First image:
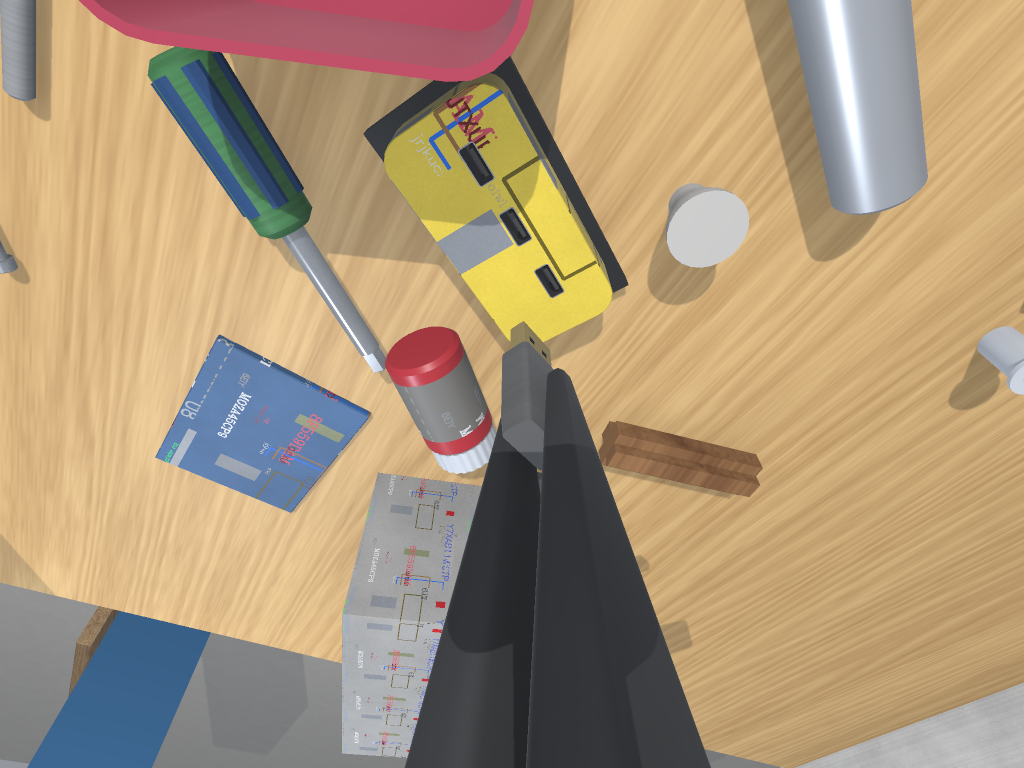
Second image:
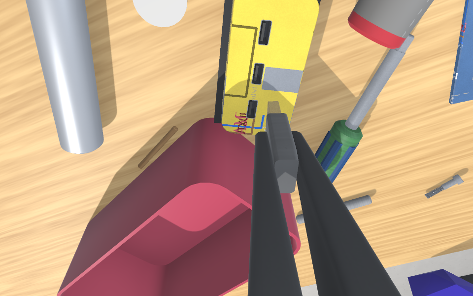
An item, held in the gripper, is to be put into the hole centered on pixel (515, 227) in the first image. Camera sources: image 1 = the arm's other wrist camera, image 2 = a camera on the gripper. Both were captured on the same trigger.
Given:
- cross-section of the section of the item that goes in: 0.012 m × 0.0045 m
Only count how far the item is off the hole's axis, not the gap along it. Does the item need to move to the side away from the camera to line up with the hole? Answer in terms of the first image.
No
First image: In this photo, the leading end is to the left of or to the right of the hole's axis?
right
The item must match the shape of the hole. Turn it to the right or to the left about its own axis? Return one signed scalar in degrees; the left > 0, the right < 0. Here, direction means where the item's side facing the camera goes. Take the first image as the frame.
-7
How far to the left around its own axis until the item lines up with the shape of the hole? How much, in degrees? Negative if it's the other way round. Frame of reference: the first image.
-7
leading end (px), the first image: (530,339)
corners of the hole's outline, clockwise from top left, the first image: (499,215), (512,207), (531,238), (518,246)
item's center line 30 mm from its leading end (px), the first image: (534,414)
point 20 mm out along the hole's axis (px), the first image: (516,252)
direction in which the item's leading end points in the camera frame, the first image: [0.00, -0.63, 0.77]
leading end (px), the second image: (272,113)
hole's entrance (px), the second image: (257,74)
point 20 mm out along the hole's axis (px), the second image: (260,90)
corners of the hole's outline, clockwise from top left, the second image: (255,63), (264,64), (260,84), (251,83)
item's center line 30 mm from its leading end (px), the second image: (281,157)
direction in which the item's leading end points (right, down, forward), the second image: [-0.02, -0.61, 0.80]
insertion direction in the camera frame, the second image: [-0.02, -0.61, 0.80]
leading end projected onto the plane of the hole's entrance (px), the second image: (261,60)
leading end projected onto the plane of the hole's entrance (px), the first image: (525,248)
